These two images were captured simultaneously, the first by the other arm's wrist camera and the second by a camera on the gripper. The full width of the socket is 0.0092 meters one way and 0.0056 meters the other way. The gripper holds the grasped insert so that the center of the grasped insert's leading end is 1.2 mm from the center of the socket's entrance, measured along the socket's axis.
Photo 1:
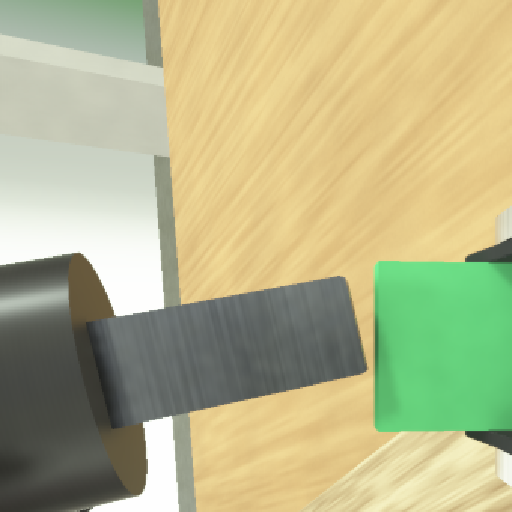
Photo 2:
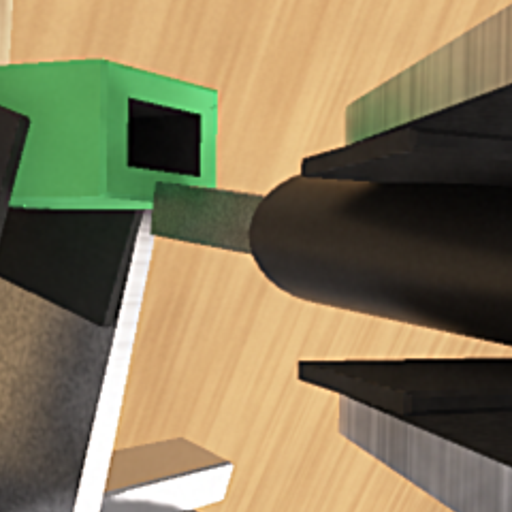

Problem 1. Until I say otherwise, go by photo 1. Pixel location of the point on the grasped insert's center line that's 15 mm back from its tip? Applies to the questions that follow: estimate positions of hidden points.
(157, 365)
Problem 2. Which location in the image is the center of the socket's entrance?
(382, 346)
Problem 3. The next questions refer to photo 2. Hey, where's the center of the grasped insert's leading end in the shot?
(190, 211)
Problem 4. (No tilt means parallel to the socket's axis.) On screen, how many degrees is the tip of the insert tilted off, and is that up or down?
6°, up
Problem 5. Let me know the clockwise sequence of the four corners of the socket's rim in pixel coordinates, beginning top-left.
(127, 96), (201, 114), (200, 177), (126, 166)
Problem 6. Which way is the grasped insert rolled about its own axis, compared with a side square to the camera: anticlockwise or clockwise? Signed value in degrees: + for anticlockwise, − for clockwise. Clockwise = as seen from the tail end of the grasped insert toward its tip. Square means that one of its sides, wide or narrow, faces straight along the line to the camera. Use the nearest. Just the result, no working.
+3
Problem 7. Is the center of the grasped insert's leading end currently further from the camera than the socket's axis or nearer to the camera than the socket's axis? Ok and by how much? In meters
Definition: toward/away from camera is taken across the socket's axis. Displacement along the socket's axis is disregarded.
Further, 0.001 m
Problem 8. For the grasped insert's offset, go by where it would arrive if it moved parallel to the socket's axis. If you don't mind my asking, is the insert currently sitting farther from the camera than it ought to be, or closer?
farther
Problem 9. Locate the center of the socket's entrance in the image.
(165, 139)
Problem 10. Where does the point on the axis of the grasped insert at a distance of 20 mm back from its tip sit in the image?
(361, 240)
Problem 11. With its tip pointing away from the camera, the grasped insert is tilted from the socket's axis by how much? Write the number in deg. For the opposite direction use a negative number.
+13
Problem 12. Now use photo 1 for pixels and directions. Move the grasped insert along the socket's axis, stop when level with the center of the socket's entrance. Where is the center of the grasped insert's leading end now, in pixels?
(372, 325)
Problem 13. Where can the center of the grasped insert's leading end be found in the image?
(357, 325)
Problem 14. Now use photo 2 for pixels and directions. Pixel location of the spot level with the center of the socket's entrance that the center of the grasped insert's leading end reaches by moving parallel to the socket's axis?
(178, 211)
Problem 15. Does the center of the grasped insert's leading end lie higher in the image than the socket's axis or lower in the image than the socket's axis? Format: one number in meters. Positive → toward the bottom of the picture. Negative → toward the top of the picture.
+0.006
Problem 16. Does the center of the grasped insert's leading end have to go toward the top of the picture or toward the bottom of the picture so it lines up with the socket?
Up
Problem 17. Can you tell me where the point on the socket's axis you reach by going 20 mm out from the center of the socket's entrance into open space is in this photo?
(373, 132)
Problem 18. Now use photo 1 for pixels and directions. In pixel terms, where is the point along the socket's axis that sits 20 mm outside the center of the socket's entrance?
(145, 346)
